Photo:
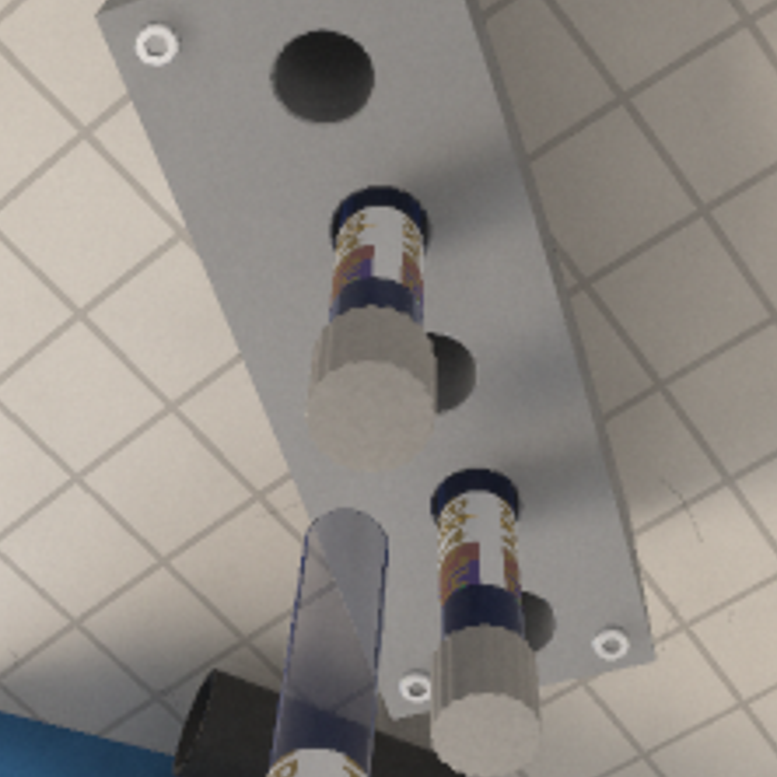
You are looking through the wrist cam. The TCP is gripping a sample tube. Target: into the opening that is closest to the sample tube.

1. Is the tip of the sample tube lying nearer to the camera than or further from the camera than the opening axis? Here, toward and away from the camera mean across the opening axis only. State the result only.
further
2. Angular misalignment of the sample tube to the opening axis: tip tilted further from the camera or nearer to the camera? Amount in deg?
nearer, 1°
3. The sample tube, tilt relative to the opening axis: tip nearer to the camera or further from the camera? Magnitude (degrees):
nearer, 1°
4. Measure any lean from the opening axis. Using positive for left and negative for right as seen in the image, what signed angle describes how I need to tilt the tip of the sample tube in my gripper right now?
2°
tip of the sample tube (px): (347, 540)
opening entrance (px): (431, 375)
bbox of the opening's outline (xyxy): [385, 334, 476, 414]
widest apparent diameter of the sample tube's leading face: 76 px
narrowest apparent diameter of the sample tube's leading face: 62 px
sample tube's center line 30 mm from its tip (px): (327, 710)
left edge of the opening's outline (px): (385, 373)
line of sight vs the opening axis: 27°
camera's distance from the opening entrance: 19.6 cm
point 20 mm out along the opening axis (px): (432, 455)
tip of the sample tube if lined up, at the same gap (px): (432, 474)
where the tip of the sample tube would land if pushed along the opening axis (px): (354, 436)
